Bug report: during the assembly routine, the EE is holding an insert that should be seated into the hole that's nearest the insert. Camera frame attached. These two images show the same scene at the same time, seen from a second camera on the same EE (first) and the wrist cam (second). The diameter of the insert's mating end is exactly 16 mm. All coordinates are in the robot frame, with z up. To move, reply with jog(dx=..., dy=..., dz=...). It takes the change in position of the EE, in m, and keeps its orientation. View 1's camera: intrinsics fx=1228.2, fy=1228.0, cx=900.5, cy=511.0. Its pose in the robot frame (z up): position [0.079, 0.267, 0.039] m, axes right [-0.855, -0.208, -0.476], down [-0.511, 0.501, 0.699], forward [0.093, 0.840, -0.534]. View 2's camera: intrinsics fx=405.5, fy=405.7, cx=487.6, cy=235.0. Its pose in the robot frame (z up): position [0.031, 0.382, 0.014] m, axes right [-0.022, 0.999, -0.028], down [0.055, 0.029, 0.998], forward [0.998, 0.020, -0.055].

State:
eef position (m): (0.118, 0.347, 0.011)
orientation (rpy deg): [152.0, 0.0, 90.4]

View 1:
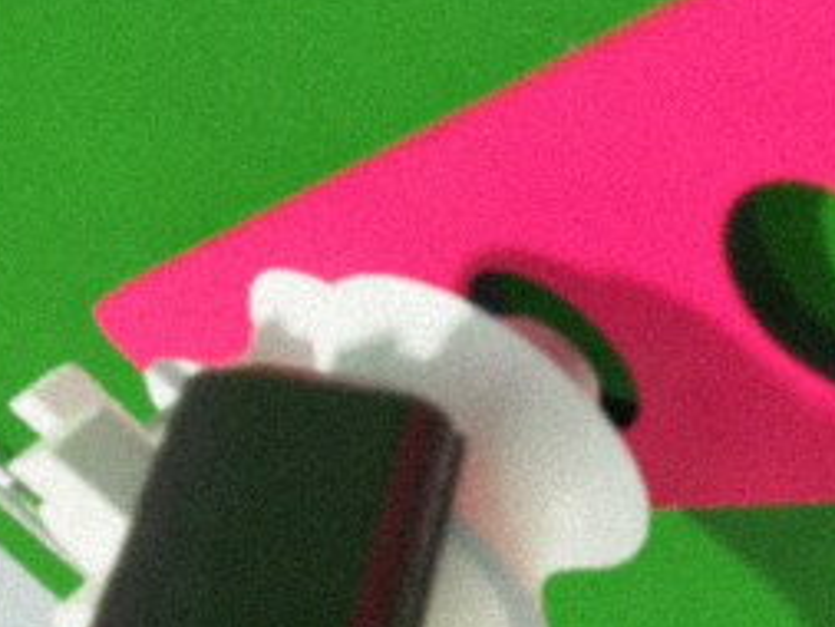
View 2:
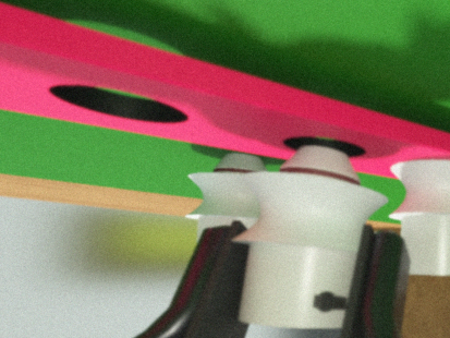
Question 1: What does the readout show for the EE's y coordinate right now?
0.347

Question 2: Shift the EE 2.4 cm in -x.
jog(dx=-0.024, dy=0.000, dz=0.000)

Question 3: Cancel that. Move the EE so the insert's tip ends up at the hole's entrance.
jog(dx=0.000, dy=0.000, dz=-0.001)
